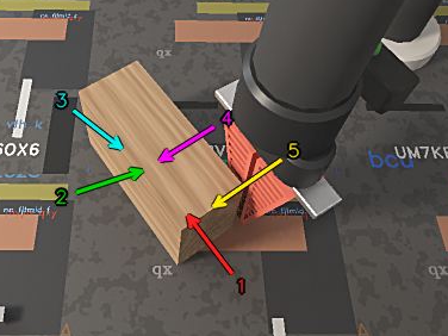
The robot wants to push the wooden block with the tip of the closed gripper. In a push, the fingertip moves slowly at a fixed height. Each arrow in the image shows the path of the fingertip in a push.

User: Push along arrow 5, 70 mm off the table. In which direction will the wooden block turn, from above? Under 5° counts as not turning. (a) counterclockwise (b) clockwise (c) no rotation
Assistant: b
